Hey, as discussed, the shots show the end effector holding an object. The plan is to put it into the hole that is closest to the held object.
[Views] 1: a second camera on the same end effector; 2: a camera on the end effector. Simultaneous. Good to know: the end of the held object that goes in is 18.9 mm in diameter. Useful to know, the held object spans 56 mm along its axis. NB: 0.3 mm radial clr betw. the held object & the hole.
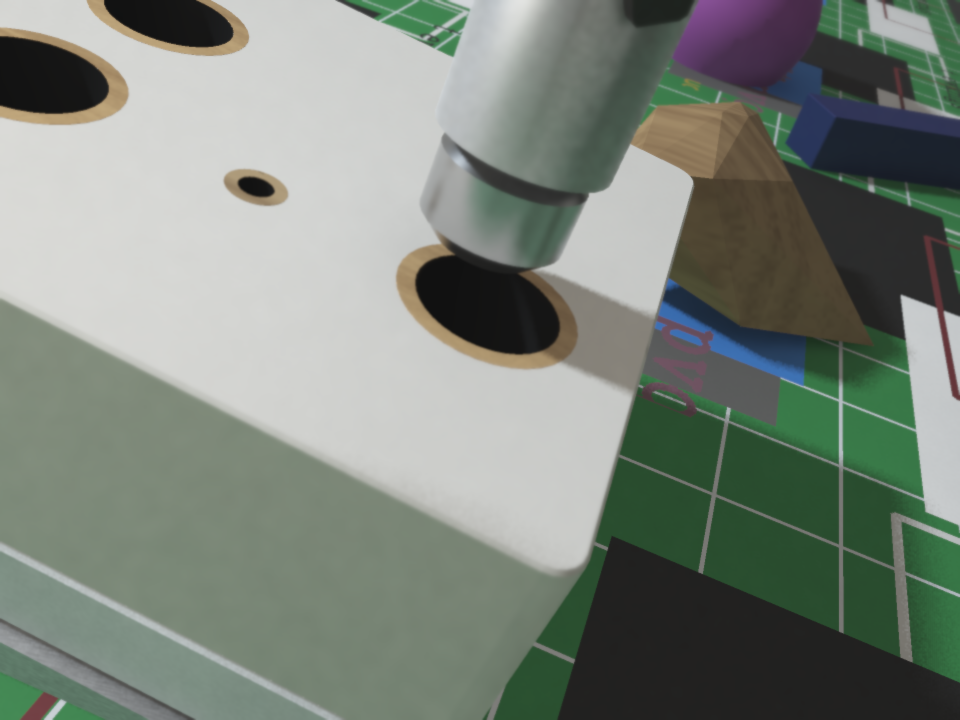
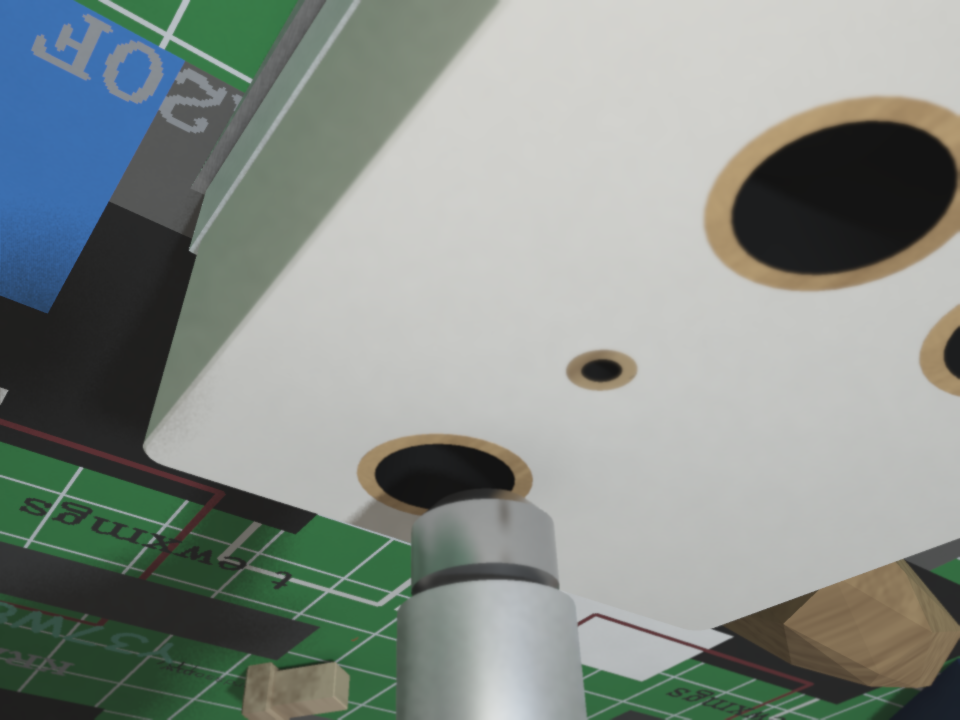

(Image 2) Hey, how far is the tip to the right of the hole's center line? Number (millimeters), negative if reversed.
+5.2
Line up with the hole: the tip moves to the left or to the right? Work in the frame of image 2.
Left
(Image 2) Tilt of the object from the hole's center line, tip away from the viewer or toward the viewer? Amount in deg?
1 degree toward
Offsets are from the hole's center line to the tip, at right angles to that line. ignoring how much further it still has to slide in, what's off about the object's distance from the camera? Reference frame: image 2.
it's too close
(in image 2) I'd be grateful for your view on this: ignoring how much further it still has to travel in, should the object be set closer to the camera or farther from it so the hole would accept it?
farther
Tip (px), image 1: [483, 243]
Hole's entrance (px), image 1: [488, 302]
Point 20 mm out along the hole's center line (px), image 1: [550, 166]
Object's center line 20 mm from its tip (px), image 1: [544, 96]
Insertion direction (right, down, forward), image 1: [-0.34, 0.73, 0.59]
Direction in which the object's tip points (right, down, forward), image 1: [-0.34, 0.78, 0.53]
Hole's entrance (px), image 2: [444, 479]
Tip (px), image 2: [481, 510]
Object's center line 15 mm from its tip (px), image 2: [486, 620]
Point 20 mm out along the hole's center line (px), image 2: [435, 620]
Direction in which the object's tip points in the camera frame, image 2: [-0.04, -0.83, 0.56]
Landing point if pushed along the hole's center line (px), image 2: [483, 476]
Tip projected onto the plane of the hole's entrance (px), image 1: [470, 275]
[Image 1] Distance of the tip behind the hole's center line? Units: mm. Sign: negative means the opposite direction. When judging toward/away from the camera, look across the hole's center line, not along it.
+4.1
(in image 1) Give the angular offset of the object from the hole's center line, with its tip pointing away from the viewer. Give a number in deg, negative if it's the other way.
-4
